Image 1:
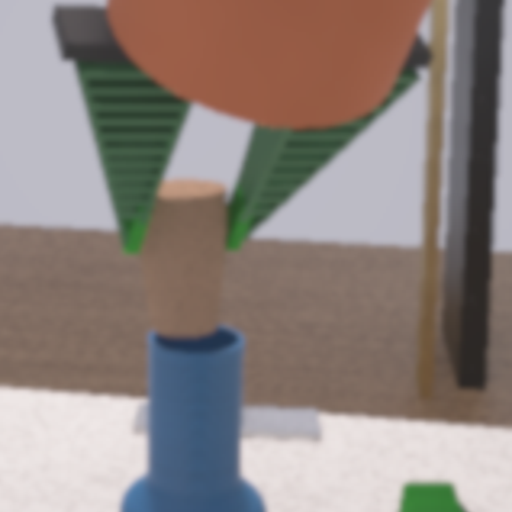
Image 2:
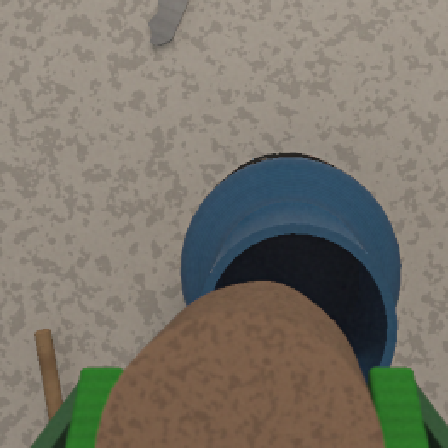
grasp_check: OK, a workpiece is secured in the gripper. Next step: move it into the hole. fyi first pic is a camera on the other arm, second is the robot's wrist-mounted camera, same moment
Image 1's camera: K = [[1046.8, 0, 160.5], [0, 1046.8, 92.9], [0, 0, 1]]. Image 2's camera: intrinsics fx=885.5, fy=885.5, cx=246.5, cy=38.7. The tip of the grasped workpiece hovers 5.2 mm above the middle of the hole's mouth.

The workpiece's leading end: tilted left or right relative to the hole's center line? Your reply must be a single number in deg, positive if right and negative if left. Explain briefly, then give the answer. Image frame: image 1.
Leading end at (184, 326)
30 mm back along its center line: (182, 232)
If it were straight, that would be at (185, 232)
The difference has a component of 3.5 px left
At about 3.2 px/mm, that's 3.5 / 3.2 = 1.1 mm
Its back end leans asin(1.1 / 30) = 2° that way, so its leading end points right
So: 2
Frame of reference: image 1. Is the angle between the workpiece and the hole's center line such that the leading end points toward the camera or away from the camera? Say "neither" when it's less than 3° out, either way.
neither
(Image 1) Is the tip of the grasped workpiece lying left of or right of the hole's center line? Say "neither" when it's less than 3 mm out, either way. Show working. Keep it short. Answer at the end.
Leading end at (184, 326), hole at (196, 337)
Gap along the axis ≈ 5.2 mm
Pushed straight in, it lands at (183, 341)
Its miss has a component of 12.2 px left
Scale that way ≈ 3.15 px/mm
Offset = 12.2 / 3.15 = 3.9 mm
So: left
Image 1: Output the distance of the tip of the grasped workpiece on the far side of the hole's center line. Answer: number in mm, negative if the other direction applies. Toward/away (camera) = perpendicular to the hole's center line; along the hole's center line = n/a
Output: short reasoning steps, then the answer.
Leading end at (184, 326), hole at (196, 337)
Gap along the axis ≈ 5.2 mm
Pushed straight in, it lands at (183, 341)
Its miss has a component of 4.6 px toward the camera
Scale that way ≈ 1.06 px/mm
Offset = 4.6 / 1.06 = 4.3 mm
So: -4.3
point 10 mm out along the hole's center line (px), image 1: (196, 307)
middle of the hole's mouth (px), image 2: (296, 325)
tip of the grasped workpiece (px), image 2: (262, 352)
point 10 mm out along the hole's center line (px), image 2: (298, 340)
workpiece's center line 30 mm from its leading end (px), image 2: (248, 416)
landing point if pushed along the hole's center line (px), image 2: (263, 344)
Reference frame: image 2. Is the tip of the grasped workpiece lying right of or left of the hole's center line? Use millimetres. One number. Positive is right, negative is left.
-5.1
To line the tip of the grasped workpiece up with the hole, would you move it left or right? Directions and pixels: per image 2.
right
